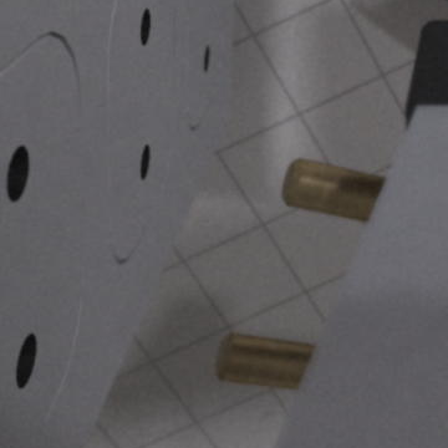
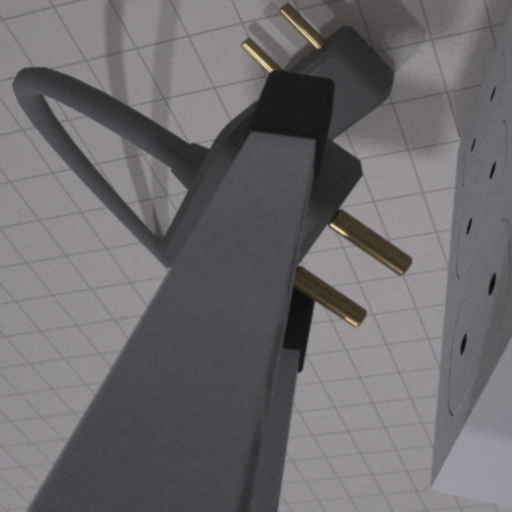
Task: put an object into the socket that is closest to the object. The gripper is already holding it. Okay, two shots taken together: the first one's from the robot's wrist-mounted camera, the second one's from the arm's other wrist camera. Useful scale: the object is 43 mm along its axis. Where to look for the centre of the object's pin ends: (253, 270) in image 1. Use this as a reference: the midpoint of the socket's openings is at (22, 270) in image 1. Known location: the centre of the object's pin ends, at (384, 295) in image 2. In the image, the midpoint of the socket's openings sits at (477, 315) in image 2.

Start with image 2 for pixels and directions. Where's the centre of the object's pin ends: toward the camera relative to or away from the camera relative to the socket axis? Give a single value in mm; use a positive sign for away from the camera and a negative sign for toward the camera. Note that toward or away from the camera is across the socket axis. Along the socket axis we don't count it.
+0.8
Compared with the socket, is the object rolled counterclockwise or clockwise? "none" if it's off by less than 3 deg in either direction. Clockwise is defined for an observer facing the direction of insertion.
none
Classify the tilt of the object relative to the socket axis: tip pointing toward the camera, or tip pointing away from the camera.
Away
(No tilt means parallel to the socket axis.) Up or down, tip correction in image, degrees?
Up 19°
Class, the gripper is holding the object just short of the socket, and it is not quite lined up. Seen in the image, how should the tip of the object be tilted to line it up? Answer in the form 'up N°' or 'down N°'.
up 19°
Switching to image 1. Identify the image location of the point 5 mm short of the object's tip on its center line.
(306, 279)
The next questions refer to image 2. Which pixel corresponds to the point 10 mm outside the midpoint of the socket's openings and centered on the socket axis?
(431, 303)
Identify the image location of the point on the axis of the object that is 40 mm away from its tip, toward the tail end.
(220, 182)
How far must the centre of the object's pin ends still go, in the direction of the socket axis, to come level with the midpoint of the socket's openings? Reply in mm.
19.8 mm
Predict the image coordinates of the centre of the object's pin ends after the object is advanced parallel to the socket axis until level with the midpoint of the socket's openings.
(475, 318)
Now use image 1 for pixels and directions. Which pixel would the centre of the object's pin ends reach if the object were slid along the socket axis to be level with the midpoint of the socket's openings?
(22, 259)
